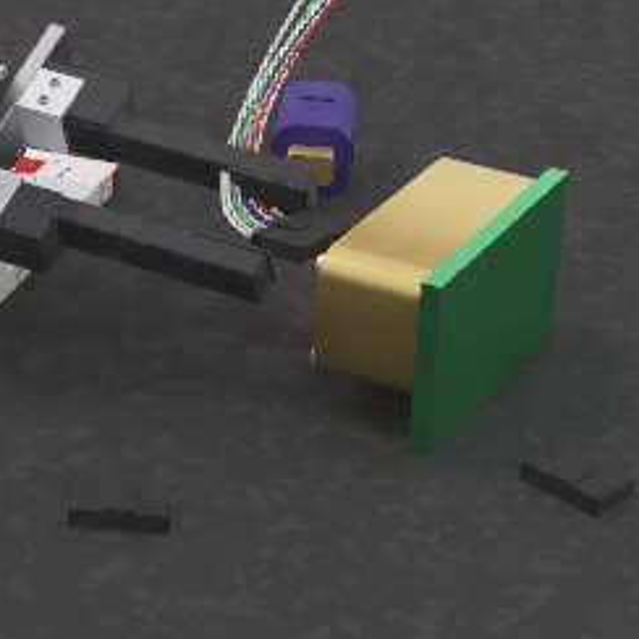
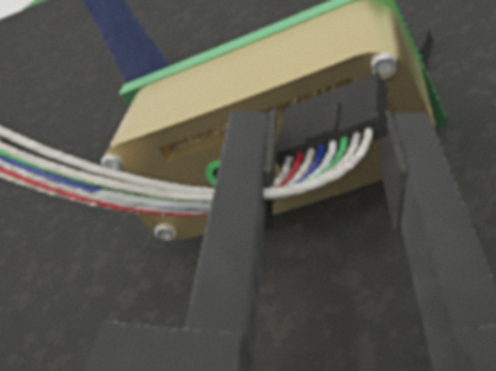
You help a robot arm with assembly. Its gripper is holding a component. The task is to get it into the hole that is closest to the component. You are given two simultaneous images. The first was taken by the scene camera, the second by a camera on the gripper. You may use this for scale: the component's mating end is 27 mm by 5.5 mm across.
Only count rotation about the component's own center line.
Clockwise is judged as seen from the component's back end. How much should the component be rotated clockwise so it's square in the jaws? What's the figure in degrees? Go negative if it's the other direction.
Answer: 32
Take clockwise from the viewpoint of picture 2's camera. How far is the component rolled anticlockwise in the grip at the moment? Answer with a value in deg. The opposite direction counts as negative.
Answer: 32
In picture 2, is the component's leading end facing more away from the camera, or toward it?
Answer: Away
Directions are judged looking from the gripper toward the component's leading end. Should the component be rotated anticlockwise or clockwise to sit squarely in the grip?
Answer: Clockwise
